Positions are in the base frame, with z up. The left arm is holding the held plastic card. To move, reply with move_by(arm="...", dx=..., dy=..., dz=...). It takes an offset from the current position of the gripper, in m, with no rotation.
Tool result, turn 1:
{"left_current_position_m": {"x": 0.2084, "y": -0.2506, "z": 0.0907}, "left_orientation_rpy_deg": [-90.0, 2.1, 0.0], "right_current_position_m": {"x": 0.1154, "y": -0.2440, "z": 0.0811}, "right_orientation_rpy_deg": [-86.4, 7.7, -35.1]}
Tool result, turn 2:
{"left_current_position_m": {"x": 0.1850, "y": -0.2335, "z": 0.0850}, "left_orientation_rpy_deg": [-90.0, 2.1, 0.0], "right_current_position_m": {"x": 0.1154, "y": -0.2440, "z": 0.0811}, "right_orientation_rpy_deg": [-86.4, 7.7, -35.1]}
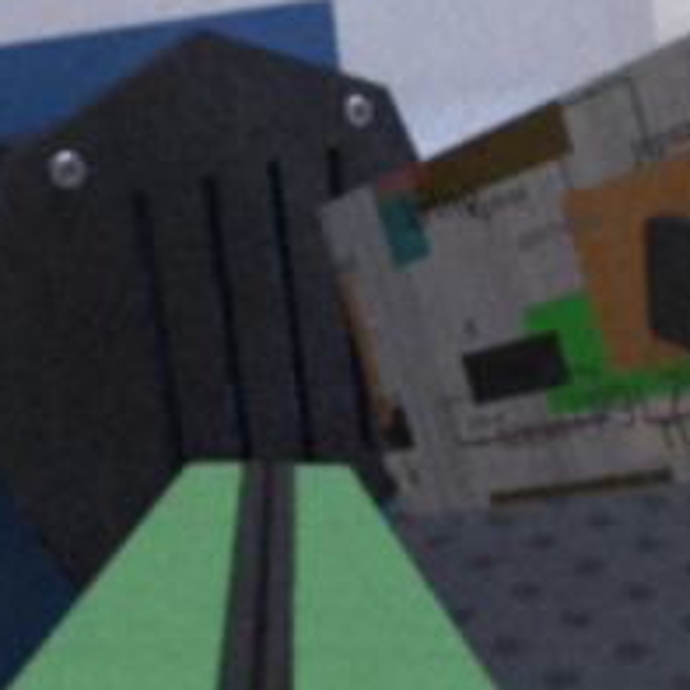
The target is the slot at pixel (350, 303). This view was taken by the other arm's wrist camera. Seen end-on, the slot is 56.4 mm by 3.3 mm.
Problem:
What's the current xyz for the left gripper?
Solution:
{"x": 0.1850, "y": -0.2335, "z": 0.0850}

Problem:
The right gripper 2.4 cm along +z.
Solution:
move_by(arm="right", dx=0.0000, dy=0.0000, dz=0.0240)

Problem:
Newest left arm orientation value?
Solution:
[-90.0, 2.1, 0.0]
